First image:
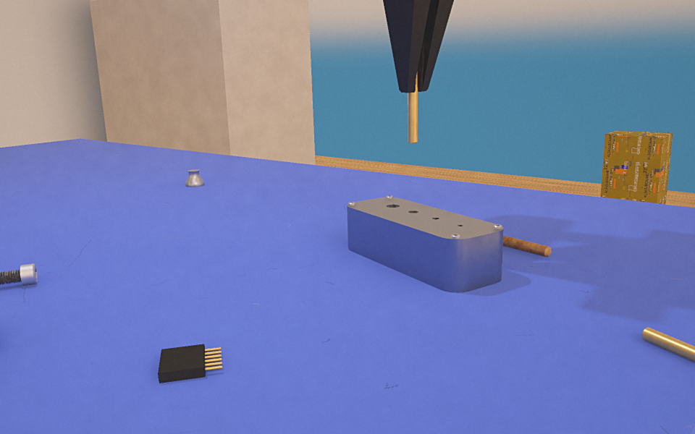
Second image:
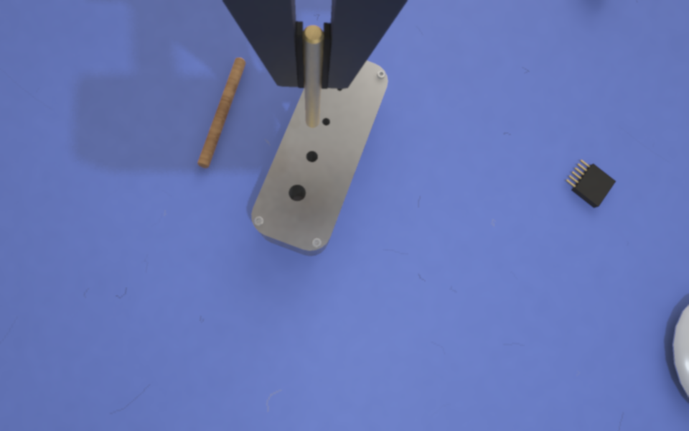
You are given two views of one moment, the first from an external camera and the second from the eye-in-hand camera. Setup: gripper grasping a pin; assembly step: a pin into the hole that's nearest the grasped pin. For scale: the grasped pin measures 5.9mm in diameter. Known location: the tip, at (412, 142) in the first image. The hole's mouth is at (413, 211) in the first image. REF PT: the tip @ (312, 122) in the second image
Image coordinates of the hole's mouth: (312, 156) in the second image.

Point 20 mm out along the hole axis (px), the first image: (413, 180)
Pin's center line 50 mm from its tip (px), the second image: (313, 51)
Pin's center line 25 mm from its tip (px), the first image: (412, 101)
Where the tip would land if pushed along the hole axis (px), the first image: (413, 211)
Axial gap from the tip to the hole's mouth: 44 mm
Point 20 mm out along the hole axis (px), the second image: (312, 142)
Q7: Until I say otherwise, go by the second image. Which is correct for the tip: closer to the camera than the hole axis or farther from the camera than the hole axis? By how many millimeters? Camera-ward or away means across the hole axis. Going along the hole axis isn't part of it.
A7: 0 mm
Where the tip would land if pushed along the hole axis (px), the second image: (312, 156)
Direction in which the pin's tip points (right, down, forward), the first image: [0.03, 0.97, 0.24]
